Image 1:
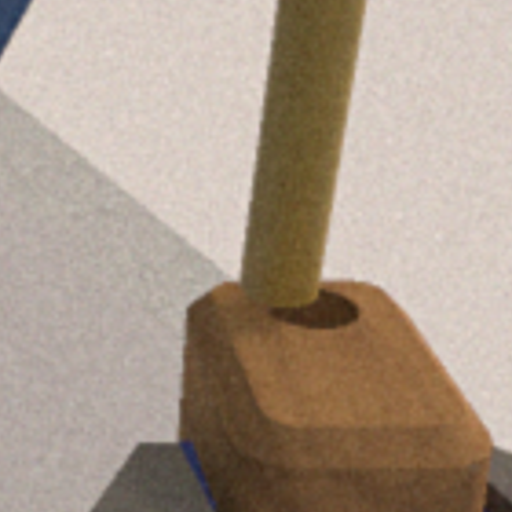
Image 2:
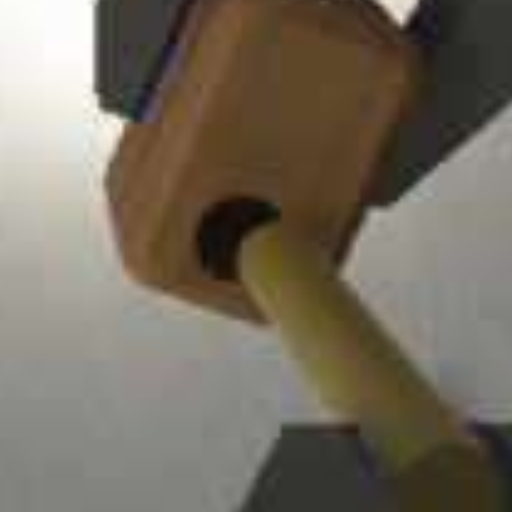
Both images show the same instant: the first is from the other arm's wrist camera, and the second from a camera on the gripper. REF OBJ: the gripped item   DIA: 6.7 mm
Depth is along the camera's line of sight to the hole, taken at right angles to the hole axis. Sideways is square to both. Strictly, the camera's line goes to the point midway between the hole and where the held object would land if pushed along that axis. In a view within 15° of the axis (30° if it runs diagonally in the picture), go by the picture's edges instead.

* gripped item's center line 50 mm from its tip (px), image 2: (447, 491)
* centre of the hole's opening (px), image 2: (240, 240)
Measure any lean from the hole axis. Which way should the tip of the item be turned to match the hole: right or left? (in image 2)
Right
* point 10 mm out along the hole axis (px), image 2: (260, 286)
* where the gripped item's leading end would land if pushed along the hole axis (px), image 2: (272, 251)
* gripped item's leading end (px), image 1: (278, 286)
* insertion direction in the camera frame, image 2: [-0.06, -0.31, 0.95]
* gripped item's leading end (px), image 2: (276, 260)
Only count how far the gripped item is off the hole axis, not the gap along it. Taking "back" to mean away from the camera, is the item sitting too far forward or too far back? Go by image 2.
too far back
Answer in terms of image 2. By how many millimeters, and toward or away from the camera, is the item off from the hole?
2 mm away from the camera.
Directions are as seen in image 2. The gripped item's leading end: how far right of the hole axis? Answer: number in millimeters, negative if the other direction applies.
2
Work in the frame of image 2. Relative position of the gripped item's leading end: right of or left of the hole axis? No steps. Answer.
right
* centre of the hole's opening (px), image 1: (311, 307)
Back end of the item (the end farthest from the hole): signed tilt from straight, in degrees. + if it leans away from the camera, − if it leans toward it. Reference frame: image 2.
-6°
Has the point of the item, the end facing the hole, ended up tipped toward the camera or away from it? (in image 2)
Away from it
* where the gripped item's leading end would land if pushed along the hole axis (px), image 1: (276, 307)
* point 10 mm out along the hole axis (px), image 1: (322, 198)
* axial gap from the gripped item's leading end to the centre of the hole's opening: 2 mm
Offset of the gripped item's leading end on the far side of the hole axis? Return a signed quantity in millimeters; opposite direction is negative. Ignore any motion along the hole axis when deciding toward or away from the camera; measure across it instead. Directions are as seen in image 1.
-1
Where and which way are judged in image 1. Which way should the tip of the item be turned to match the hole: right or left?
Right
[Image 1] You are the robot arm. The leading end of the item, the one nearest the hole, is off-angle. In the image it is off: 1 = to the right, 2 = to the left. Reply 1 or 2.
2
